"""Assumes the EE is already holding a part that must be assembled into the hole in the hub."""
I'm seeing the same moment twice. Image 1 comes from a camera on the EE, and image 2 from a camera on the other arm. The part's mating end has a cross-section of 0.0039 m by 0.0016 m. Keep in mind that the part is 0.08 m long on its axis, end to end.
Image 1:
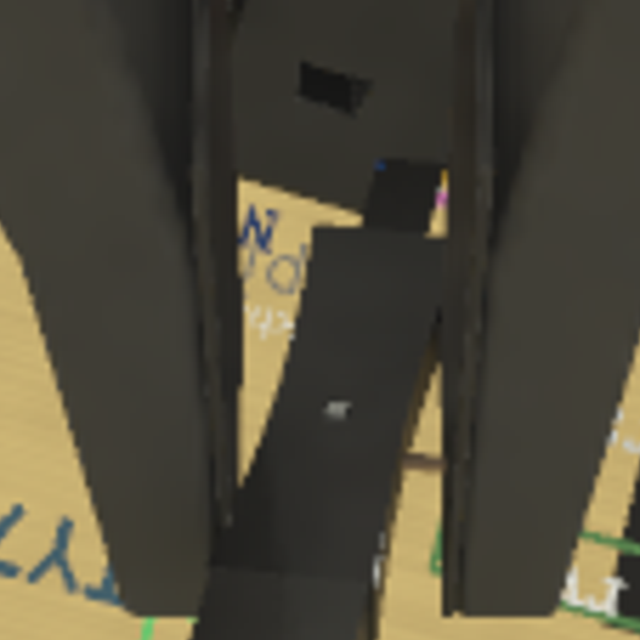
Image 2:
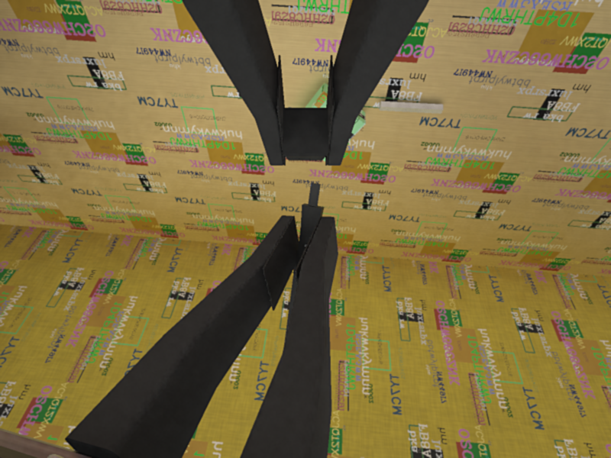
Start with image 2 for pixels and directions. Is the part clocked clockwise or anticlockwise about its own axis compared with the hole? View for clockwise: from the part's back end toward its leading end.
Anticlockwise
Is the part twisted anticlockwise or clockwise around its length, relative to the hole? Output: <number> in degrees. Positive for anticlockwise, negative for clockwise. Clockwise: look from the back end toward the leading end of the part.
17
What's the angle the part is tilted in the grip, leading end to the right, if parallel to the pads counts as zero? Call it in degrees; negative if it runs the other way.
10
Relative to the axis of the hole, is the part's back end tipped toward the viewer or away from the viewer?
Away
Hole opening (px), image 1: [331, 90]
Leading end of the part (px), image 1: [413, 173]
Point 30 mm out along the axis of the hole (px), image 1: [327, 353]
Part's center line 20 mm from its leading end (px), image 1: [354, 383]
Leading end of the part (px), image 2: [316, 183]
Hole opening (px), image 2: [304, 159]
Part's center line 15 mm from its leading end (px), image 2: [311, 220]
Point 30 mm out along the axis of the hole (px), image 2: [304, 235]
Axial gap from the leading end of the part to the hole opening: 9.3 mm
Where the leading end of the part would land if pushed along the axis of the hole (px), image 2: [316, 159]
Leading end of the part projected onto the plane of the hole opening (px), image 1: [410, 99]
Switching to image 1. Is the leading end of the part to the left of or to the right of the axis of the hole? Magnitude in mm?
Right, 4.7 mm
